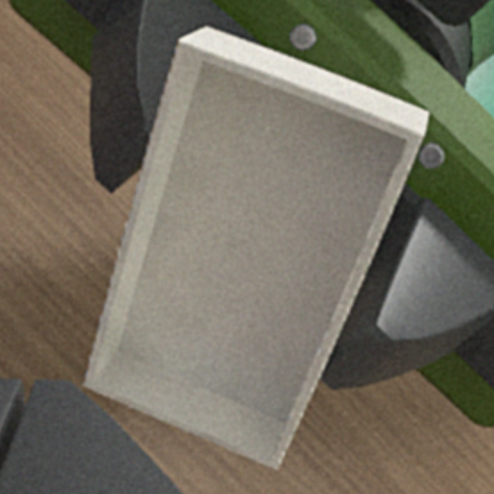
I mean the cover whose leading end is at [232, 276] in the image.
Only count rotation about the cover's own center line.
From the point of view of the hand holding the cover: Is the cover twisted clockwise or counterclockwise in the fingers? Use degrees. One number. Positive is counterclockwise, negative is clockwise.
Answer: -22
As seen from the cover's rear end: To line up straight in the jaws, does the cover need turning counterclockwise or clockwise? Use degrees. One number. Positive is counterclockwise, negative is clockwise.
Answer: 22
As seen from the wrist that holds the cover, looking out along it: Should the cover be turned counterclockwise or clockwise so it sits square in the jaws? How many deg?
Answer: counterclockwise, 22 degrees
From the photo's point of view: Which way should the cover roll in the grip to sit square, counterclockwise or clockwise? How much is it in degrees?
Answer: clockwise, 22 degrees
